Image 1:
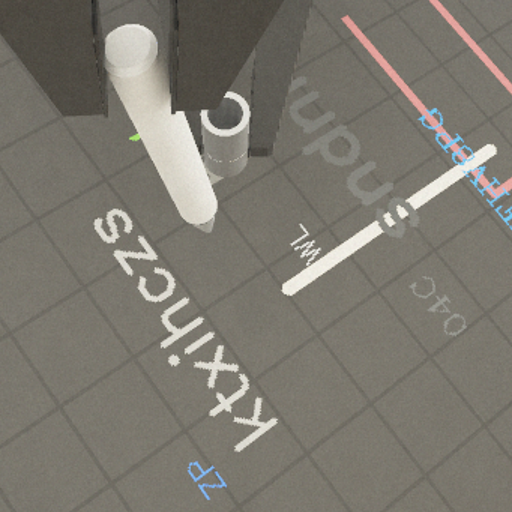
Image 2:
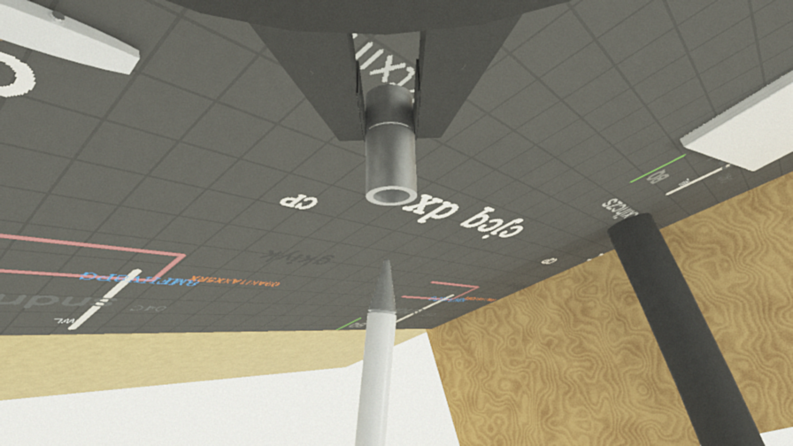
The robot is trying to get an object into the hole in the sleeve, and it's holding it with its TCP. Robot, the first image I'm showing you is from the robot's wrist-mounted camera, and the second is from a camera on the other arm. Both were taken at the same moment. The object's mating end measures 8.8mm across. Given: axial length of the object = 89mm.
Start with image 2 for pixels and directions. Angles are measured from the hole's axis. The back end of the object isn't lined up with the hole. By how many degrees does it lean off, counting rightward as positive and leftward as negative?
-6°

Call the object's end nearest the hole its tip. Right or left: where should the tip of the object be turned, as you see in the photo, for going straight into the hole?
left

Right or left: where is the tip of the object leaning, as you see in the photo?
right

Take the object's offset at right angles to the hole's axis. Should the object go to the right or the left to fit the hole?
It should go to the right.

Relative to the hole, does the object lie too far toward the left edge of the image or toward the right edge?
It lies too far toward the left edge.

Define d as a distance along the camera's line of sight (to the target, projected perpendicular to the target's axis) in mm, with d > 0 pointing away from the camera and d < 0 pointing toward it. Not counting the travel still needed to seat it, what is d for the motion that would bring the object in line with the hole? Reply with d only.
-36.1

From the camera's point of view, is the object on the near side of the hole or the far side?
The far side.

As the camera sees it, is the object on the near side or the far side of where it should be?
the far side
